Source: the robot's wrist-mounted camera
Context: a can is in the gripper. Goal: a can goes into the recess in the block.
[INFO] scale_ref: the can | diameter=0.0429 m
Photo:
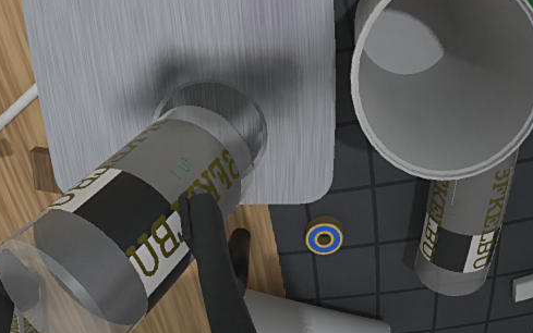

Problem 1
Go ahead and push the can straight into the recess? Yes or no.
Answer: No. Swing the can's back end 19.7 degrees right and 13.1 degrees towards the camera, pivoting on its leading end. Then push it straight in.
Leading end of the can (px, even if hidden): [204, 155]
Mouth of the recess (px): [209, 135]
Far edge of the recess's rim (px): [196, 180]
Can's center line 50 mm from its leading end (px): [124, 234]
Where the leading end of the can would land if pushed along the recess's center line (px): [209, 136]
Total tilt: 23.5 degrees
